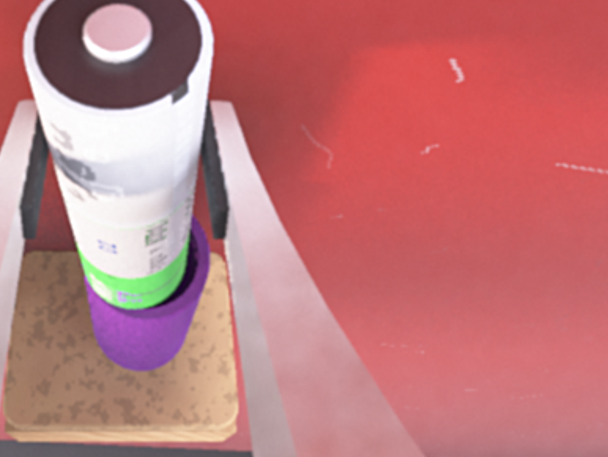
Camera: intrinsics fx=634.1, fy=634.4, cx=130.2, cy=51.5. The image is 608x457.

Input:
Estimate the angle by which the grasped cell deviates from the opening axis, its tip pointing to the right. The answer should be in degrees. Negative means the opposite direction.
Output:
2.2

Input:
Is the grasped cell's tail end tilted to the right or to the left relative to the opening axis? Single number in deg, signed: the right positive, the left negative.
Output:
-2.2

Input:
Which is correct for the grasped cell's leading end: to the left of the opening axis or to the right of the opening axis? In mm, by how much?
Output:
2.2 mm left

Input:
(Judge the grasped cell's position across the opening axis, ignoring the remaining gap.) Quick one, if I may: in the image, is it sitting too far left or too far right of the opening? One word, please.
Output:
left
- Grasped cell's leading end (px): (134, 255)
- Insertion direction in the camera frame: [-0.01, 0.58, 0.81]
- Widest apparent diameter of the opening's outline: 105 px
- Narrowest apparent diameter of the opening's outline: 103 px

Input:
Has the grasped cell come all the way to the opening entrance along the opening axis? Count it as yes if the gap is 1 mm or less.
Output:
Yes
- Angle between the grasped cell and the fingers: 67.3 degrees
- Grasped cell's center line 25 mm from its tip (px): (130, 200)
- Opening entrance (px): (146, 253)
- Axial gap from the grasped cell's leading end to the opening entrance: 0.5 mm

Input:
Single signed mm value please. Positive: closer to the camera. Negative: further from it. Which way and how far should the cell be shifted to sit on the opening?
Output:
-0.7

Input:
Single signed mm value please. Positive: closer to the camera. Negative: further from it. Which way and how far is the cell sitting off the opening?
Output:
0.7
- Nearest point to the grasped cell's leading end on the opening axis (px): (146, 252)
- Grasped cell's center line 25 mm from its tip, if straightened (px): (136, 201)
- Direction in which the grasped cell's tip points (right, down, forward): [0.03, 0.59, 0.81]
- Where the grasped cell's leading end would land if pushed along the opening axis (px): (134, 256)
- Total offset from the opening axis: 2.3 mm
